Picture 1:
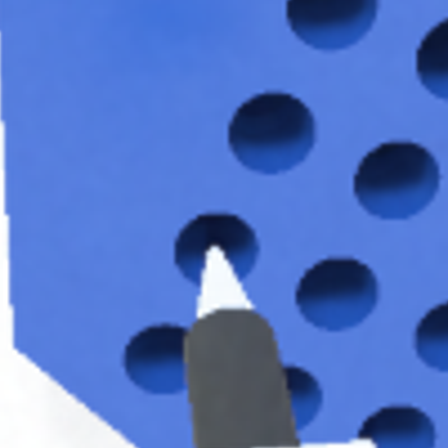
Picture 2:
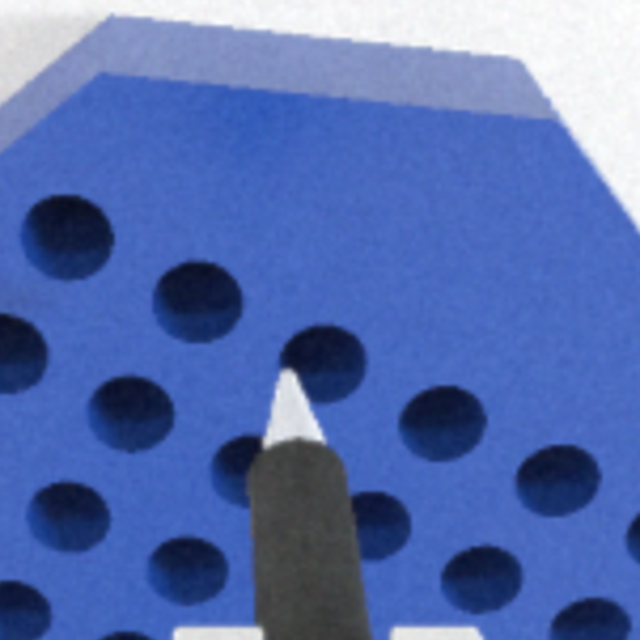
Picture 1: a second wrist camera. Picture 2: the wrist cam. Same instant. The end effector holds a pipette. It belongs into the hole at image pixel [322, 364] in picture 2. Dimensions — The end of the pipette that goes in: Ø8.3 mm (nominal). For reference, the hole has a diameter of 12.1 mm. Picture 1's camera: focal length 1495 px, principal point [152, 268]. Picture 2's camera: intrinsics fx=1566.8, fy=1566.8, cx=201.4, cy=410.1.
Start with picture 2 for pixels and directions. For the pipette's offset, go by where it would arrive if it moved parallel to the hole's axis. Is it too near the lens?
Yes
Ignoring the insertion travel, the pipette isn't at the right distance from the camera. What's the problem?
It's too close to the camera.
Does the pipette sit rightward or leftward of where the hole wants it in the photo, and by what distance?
Leftward, 5 mm
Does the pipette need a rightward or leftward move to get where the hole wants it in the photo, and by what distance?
Rightward, 5 mm
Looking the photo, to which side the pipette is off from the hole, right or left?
Left
